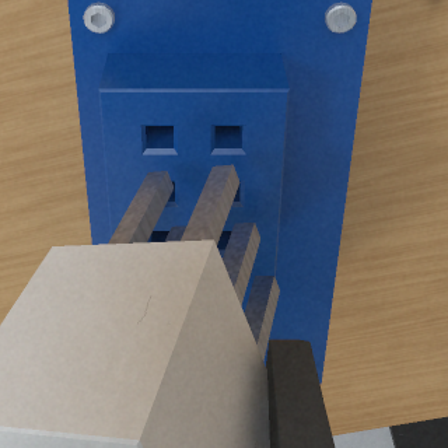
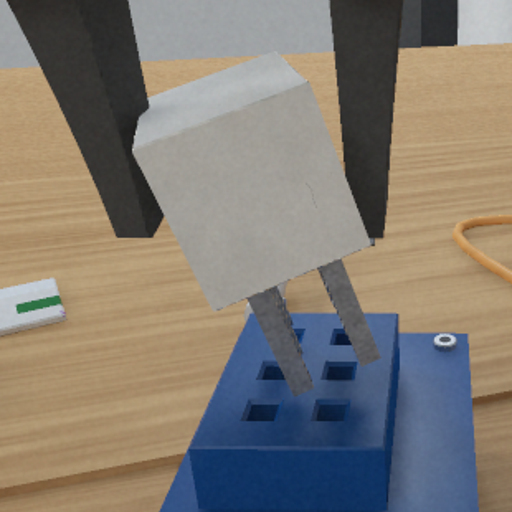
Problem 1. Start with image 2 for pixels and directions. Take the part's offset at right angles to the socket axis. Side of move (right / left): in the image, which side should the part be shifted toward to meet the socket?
Left

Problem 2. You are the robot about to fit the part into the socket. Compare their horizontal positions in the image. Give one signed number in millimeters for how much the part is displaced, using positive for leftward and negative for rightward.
-3 mm

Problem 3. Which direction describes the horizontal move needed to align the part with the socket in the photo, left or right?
Left

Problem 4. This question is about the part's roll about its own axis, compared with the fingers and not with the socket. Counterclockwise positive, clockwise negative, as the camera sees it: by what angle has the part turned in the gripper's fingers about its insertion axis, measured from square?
19°

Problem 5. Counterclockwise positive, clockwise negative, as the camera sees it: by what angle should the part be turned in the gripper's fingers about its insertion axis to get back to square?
-19°

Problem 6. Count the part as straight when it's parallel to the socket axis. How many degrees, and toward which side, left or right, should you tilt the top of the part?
17 degrees, right

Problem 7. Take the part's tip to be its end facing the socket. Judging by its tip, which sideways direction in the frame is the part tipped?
Right

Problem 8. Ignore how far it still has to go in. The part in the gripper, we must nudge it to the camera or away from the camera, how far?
Away from the camera, 2 mm.

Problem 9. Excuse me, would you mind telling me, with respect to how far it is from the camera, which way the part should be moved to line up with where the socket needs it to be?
Farther from the camera

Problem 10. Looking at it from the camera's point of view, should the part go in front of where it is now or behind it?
behind

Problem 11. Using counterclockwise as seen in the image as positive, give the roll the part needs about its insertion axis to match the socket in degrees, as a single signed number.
-19

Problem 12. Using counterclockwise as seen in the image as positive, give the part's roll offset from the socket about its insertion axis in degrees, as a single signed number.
19

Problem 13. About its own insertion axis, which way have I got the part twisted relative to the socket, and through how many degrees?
Counterclockwise, through 19 degrees.
